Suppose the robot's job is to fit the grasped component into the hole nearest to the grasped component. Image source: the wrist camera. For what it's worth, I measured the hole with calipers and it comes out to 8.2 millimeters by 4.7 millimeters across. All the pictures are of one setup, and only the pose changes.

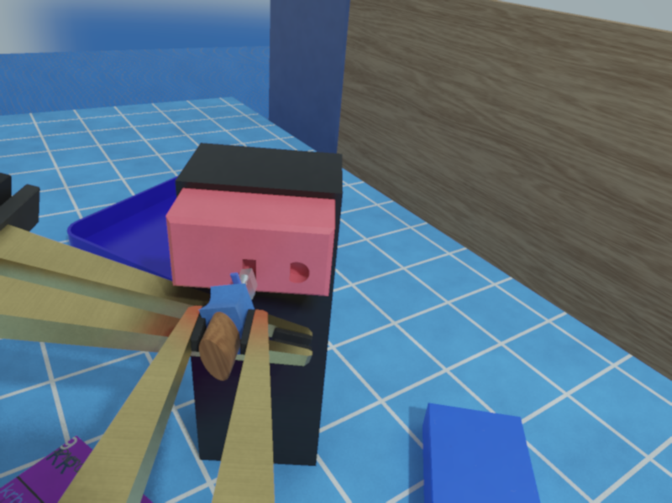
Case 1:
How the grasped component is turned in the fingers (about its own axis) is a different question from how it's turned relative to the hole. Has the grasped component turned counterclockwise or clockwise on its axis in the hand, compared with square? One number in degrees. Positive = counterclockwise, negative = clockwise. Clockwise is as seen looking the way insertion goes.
15.7

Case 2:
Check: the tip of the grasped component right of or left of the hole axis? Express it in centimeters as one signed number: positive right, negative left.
0.08

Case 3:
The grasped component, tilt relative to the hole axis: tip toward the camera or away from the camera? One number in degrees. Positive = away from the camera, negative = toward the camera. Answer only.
-4.2

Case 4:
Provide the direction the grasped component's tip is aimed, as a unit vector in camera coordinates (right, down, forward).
[0.11, -0.56, 0.82]

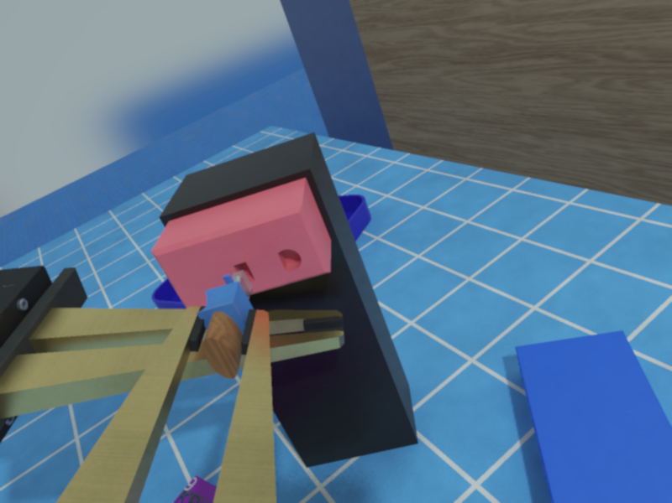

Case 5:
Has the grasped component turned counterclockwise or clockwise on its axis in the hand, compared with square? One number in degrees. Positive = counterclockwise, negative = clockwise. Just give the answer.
23.6

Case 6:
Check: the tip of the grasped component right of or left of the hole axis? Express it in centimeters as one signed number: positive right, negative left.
0.00

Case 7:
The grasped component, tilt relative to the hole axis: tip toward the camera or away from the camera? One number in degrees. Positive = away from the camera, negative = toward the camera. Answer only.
0.1

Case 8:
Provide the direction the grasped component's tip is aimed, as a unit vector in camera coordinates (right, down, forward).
[0.00, -0.52, 0.85]

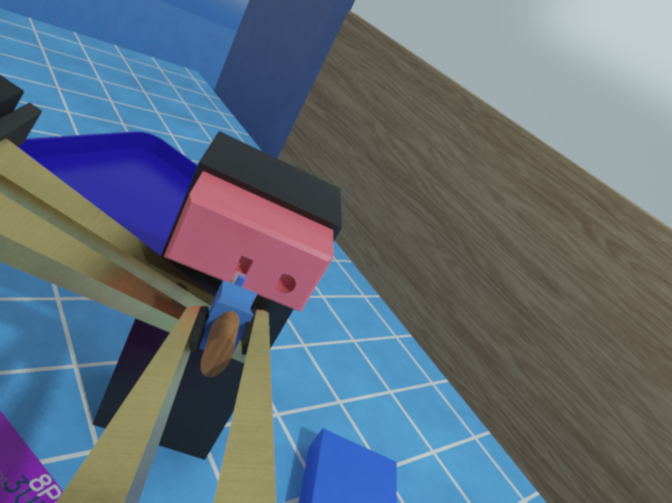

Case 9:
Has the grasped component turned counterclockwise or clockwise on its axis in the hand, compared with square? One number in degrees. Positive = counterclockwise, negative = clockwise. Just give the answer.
-22.2

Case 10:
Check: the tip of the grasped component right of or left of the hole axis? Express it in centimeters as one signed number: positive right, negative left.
-0.09

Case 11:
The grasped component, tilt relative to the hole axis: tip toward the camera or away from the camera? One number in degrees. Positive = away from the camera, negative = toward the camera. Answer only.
0.4

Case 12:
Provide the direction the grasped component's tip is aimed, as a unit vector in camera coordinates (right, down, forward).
[-0.03, -0.49, 0.87]
